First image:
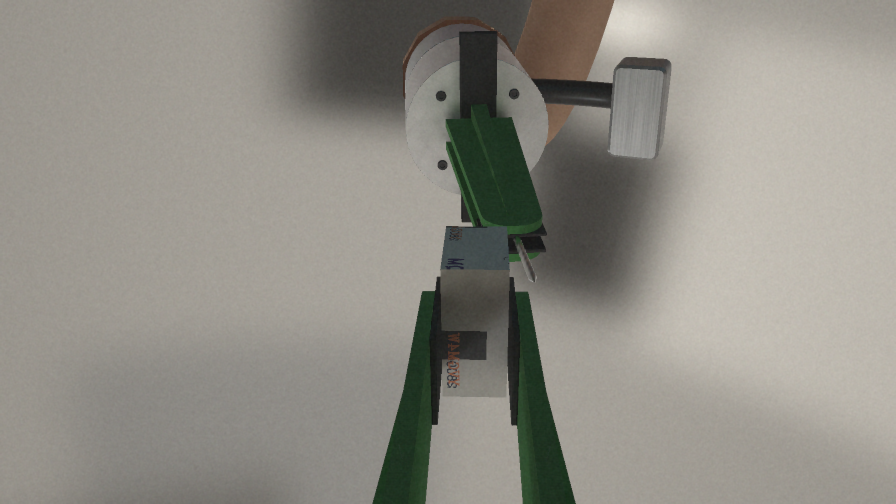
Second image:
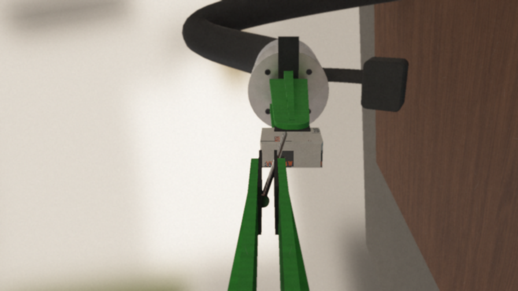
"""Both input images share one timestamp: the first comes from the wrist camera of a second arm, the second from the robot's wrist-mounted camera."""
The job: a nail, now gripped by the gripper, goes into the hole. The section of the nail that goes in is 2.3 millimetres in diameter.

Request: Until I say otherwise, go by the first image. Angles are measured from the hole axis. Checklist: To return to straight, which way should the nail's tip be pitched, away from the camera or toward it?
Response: The tip should be pitched 8° away from the camera.
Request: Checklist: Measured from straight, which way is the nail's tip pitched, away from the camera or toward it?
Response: The tip is pitched 8° toward the camera.
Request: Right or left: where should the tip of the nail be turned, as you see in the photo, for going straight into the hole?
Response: left
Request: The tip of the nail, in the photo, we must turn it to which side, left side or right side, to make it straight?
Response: left
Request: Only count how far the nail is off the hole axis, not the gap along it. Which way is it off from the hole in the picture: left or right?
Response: Right
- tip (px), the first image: (534, 282)
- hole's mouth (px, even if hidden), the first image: (469, 299)
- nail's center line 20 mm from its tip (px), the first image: (525, 259)
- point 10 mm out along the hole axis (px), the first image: (470, 281)
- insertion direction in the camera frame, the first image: [-0.04, 0.41, -0.91]
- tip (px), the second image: (286, 131)
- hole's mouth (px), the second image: (283, 158)
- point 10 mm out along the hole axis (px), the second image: (283, 165)
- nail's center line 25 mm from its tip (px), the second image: (278, 153)
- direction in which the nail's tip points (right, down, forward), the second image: [0.17, -0.39, 0.90]
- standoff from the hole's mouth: 0.0072 m
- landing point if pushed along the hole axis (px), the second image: (285, 127)
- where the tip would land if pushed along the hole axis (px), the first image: (536, 295)
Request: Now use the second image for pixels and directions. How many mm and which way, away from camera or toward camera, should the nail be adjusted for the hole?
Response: 16.8 mm away from the camera.
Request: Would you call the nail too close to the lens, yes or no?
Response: Yes
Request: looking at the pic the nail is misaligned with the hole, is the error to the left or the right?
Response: to the right
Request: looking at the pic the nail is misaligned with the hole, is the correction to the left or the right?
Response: to the left
